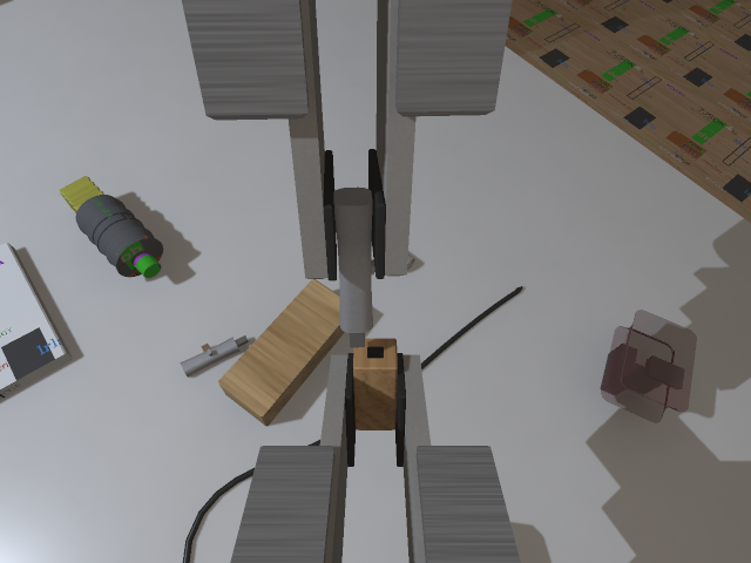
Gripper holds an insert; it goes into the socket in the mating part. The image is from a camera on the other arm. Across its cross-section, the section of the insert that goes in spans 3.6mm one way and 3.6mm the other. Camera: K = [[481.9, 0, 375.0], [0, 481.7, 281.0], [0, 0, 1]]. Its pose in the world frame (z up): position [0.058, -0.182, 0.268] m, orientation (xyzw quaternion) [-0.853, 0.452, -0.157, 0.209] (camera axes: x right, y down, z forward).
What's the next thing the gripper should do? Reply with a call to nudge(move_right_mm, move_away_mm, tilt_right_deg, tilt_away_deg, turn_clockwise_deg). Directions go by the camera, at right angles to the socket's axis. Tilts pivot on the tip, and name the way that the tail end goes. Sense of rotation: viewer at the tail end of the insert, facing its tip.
nudge(4.4, 0.5, 0, -3, 4)
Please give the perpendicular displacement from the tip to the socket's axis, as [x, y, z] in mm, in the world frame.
[2.9, -3.4, 0.1]
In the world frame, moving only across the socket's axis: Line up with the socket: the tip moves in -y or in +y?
-y
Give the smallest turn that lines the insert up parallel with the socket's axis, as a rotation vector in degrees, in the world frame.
[2, -2, 0]
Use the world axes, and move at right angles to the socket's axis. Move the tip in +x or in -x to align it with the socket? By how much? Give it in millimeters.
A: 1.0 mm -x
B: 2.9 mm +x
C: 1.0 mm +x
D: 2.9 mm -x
B
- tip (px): [357, 342]
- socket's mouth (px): [375, 352]
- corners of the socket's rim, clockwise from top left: [367, 346], [383, 346], [383, 358], [367, 358]
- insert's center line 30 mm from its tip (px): [353, 230]
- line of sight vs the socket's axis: 45°
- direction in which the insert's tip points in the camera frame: [0.00, 0.83, 0.56]
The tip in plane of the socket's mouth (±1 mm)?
no
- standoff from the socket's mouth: 3.7 mm
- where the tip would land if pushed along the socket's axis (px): [357, 353]
